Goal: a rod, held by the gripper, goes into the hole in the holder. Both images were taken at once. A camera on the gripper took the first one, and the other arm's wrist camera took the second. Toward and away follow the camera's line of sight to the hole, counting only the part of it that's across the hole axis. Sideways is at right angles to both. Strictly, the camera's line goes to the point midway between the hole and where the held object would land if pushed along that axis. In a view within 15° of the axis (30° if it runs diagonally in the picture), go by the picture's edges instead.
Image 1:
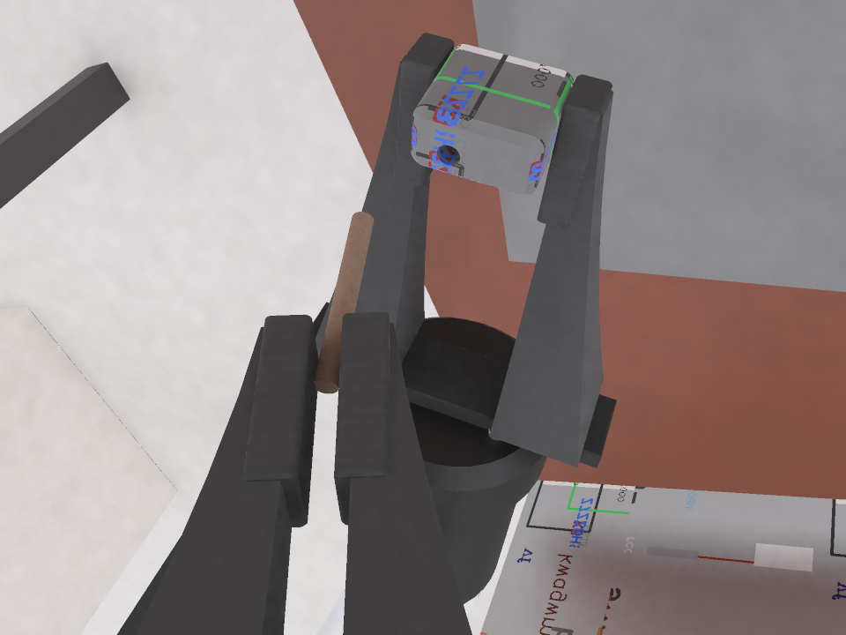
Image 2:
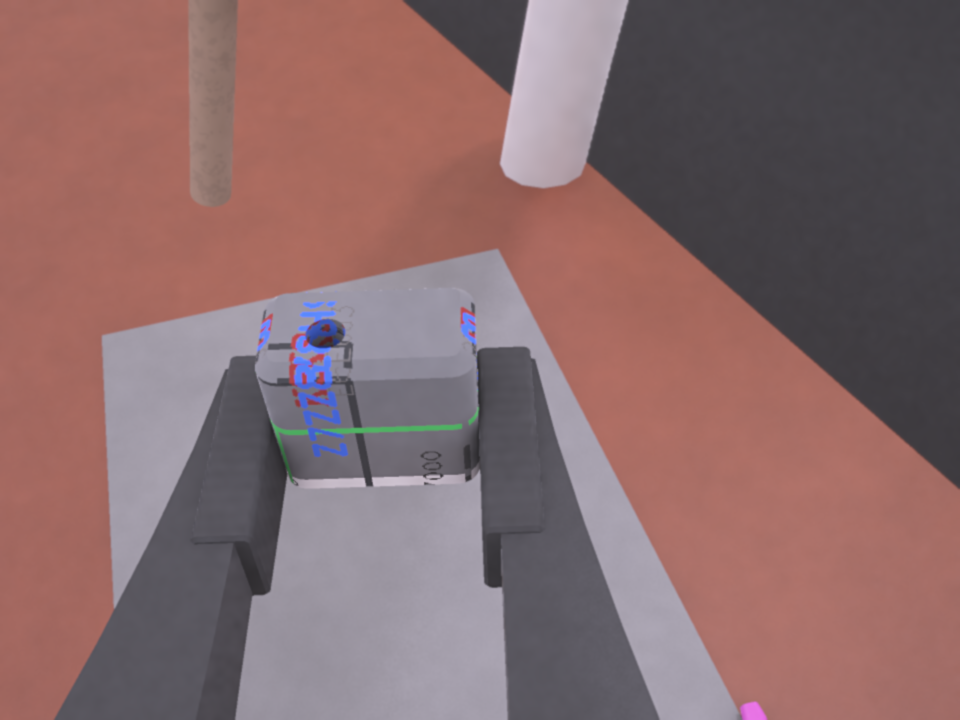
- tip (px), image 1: (362, 219)
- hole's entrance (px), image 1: (448, 155)
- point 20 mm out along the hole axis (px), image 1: (412, 219)
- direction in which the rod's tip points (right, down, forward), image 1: [0.12, -0.79, 0.60]
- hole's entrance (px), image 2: (325, 333)
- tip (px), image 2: (210, 192)
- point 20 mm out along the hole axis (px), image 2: (298, 208)
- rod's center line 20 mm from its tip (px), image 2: (212, 27)
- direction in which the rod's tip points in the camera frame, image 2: [-0.22, 0.60, 0.77]
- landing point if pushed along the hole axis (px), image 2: (255, 339)
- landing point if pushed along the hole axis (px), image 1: (408, 146)
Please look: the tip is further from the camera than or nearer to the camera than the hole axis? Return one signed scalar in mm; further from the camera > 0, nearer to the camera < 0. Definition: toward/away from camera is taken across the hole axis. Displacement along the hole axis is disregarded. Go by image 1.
3.5
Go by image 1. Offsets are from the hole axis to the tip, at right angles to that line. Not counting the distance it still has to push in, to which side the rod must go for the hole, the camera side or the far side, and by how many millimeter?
To the camera side, 3.5 mm.
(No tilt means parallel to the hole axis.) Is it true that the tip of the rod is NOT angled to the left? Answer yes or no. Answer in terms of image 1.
no
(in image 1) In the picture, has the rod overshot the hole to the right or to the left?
It has overshot to the left.
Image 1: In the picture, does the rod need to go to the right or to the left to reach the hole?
It needs to go to the right.
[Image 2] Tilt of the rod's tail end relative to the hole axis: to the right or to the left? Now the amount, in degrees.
right, 13 degrees
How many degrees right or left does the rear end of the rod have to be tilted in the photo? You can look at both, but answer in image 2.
13° left.
